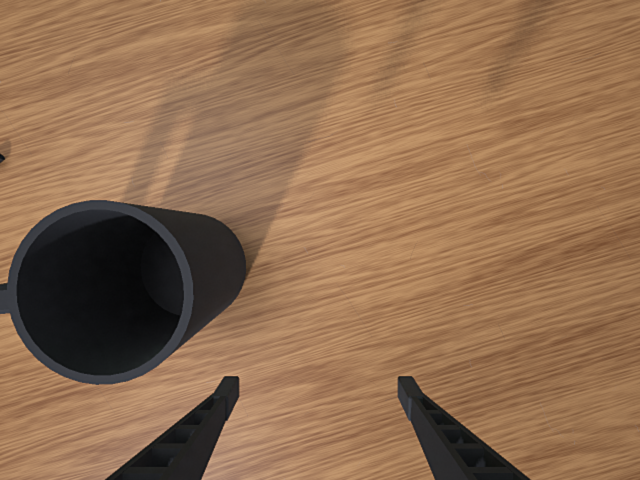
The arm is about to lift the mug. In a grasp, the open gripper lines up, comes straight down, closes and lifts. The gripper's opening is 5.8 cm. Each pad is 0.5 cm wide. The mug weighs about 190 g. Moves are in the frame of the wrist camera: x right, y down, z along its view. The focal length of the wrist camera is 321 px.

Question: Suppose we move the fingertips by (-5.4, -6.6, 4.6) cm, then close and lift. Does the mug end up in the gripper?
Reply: No
